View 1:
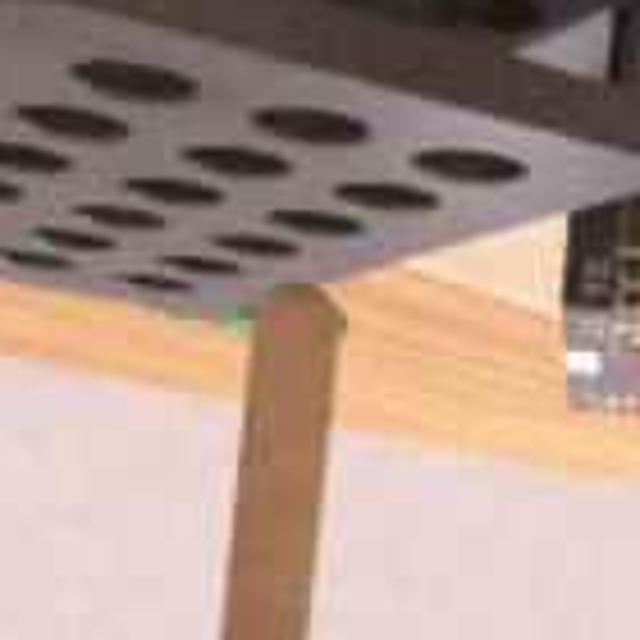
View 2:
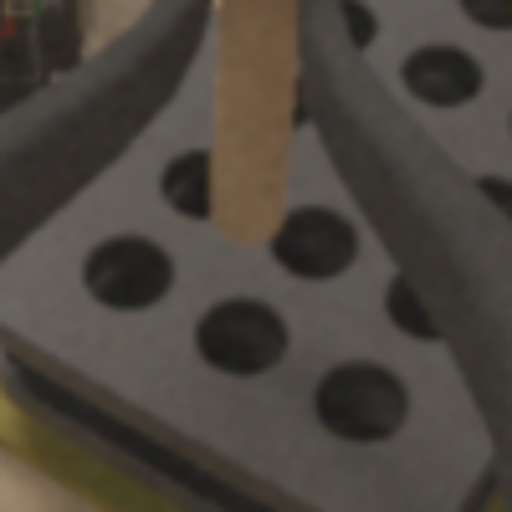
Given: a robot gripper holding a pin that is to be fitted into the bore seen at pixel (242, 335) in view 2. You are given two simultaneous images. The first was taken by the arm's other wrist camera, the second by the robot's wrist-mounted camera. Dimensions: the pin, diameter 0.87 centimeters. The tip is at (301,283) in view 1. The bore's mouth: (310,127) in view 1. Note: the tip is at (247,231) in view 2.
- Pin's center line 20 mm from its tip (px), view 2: (253,122)
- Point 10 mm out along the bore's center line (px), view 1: (301,234)
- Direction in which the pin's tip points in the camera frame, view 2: [-0.12, 0.75, 0.65]
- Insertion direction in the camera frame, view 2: [-0.10, 0.73, 0.68]
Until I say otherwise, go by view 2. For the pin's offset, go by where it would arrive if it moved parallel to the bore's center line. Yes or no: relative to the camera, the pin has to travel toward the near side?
Yes
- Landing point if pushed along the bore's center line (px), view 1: (313,147)
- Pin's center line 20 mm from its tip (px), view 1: (280,488)
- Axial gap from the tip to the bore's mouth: 13 mm
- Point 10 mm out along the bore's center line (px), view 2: (242,291)
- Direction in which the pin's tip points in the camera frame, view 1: [0.11, -0.99, -0.06]
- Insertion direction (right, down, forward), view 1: [0.09, -1.00, -0.02]
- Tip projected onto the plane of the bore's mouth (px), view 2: (246,291)
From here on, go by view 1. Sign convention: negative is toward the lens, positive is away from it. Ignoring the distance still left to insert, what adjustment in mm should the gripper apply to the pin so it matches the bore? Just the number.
-7
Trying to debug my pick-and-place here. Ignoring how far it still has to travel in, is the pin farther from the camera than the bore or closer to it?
Farther
